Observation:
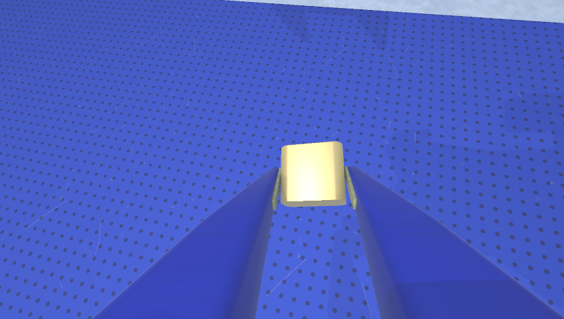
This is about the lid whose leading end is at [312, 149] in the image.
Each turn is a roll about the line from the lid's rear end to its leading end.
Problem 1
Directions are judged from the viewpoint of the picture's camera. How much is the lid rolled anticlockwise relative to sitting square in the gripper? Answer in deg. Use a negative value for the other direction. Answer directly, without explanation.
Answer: +8
